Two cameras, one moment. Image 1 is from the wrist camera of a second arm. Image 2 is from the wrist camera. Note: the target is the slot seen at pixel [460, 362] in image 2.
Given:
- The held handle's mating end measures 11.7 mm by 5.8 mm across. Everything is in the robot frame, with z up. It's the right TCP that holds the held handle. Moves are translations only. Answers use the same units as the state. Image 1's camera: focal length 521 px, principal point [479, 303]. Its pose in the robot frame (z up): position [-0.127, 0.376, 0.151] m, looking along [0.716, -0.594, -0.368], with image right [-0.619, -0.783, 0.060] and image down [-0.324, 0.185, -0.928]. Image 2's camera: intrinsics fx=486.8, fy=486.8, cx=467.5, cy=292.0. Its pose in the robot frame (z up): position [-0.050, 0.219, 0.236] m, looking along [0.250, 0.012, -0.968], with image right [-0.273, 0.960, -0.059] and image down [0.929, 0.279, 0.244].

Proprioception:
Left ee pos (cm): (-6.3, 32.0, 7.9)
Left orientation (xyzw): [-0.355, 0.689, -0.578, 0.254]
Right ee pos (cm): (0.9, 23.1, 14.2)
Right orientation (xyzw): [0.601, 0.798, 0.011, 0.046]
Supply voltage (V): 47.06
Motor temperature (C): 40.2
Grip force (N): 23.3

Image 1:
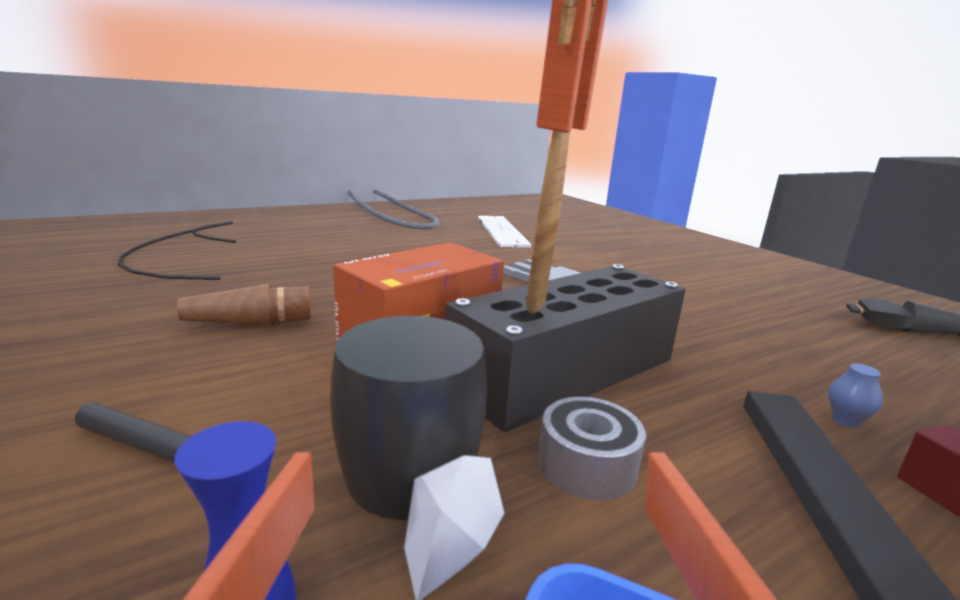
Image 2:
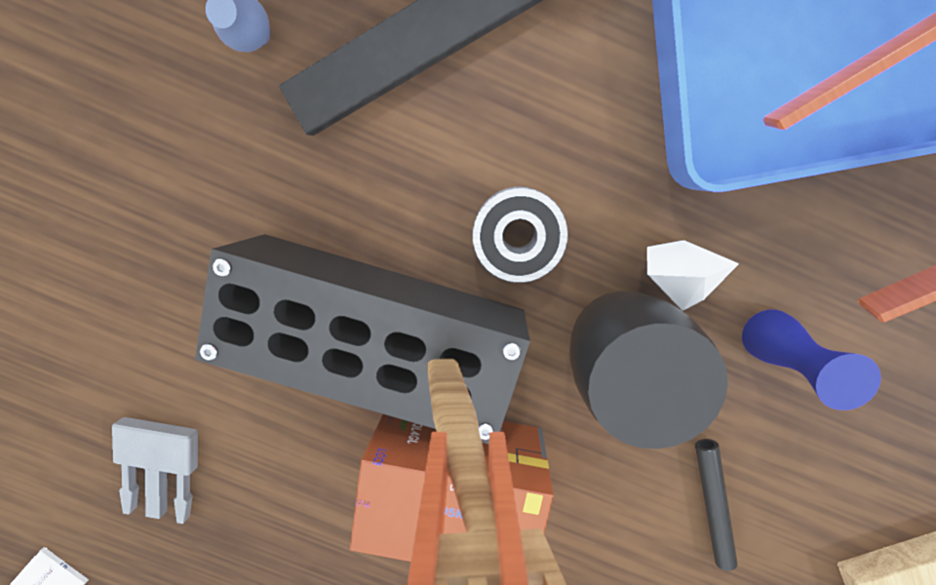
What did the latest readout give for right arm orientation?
[0.601, 0.798, 0.011, 0.046]
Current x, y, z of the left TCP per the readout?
(-6.3, 32.0, 7.9)
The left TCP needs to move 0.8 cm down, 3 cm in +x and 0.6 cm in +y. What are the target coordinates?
(-3.3, 32.6, 7.1)
